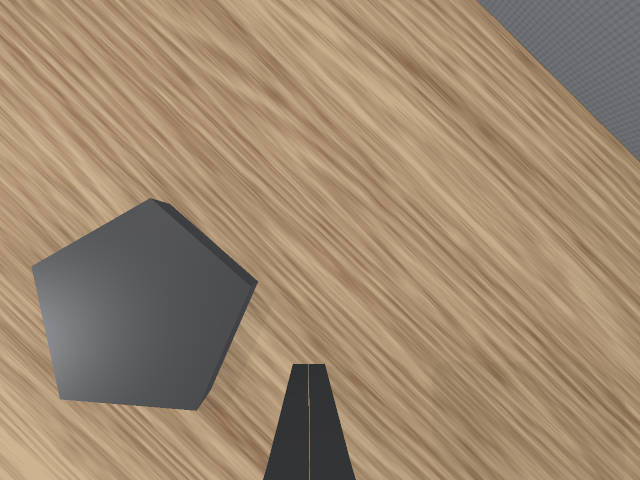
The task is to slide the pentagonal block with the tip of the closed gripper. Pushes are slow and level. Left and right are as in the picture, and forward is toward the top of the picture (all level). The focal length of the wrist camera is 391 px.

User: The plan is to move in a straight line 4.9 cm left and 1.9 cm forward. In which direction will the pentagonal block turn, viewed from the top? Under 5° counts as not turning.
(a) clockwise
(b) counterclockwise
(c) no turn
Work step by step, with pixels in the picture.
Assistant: The push goes from (308, 372) to (183, 323).
In the picture, it goes mostly left.
The center of mass is at (149, 307).
The push's line passes through the center of mass.
Pushing left, through the center of mass, slides it with almost no turn.
Answer: c
